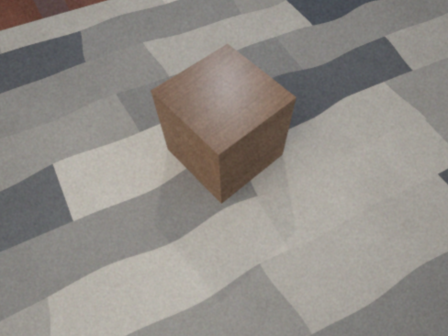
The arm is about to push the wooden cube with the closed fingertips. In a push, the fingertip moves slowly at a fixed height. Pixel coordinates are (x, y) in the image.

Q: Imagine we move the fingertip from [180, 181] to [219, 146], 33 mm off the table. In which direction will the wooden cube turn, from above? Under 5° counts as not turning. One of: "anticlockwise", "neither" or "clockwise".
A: anticlockwise
